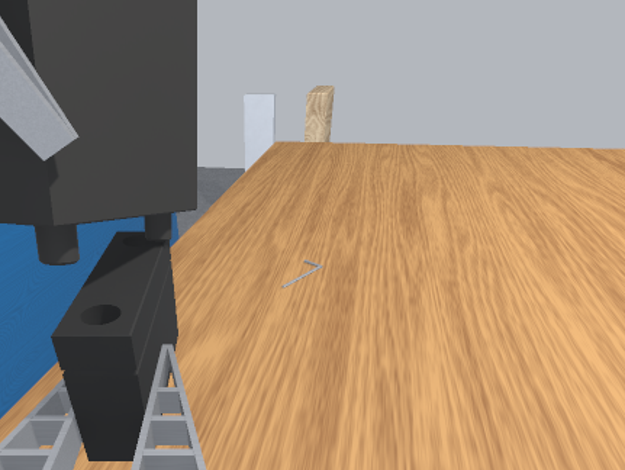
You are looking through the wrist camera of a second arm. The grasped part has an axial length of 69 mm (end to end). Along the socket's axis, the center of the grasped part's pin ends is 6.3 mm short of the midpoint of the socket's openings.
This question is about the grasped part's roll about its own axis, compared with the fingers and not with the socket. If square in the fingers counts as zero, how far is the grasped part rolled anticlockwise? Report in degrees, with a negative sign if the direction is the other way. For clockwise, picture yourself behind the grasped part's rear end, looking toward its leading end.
-19
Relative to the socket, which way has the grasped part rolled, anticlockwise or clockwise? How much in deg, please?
18 degrees clockwise
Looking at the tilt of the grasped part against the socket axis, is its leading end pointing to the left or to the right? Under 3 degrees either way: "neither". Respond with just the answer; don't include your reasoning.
Left
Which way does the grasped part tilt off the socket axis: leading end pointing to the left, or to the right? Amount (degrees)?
6 degrees left
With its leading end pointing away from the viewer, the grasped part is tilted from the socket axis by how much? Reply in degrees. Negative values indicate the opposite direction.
-13
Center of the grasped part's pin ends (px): (117, 249)
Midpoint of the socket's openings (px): (121, 271)
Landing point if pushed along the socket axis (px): (121, 271)
